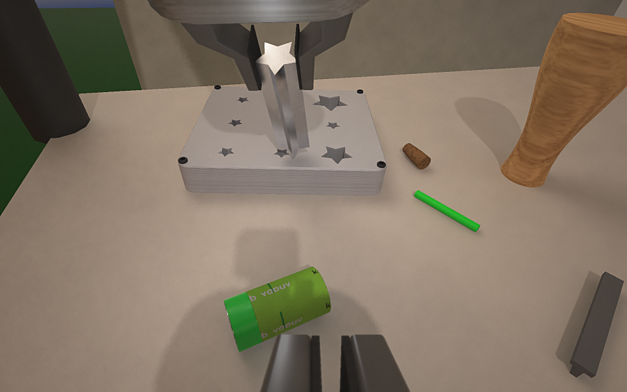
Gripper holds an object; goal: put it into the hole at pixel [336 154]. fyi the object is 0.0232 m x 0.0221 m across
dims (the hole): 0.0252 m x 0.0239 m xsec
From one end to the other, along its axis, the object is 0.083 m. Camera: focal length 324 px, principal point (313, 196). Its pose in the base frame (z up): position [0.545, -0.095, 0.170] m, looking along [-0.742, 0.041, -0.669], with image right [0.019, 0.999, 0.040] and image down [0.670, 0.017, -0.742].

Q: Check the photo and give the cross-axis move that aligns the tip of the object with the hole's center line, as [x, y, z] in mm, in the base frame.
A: [-3.0, 32.8, 0.0]
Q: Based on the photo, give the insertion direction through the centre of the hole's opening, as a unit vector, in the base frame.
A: [0.00, 0.00, -1.00]
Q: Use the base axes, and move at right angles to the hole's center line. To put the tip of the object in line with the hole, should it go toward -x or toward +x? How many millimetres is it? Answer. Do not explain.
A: -x, 3.0 mm
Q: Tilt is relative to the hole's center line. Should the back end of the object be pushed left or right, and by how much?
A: Right, 4°
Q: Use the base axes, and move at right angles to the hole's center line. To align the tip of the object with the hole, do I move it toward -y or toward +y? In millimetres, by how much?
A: +y, 32.8 mm
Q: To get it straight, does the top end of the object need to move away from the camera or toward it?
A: Away
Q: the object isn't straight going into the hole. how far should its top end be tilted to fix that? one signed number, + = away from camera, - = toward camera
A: +26°
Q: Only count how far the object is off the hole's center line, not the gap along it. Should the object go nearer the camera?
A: No
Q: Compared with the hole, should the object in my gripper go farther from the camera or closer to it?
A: It should go farther from the camera.
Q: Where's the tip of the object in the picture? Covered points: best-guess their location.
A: (294, 142)
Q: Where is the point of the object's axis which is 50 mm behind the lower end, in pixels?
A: (285, 98)
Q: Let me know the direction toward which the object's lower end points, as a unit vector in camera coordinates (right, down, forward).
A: [0.06, 0.38, 0.92]
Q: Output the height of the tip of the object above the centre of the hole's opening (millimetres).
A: 11.5 mm
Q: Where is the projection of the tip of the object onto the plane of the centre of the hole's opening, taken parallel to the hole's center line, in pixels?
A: (294, 155)
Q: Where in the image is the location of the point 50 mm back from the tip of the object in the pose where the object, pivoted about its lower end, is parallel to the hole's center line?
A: (294, 76)
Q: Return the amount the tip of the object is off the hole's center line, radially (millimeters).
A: 32.9 mm
